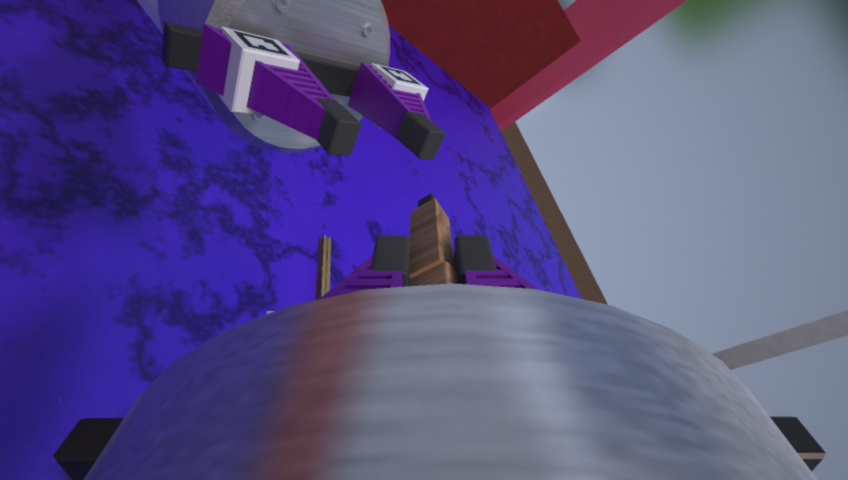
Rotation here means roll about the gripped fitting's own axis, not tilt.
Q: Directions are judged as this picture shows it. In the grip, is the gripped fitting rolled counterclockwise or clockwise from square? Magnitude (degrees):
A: counterclockwise, 31.9 deg

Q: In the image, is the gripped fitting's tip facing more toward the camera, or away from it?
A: away
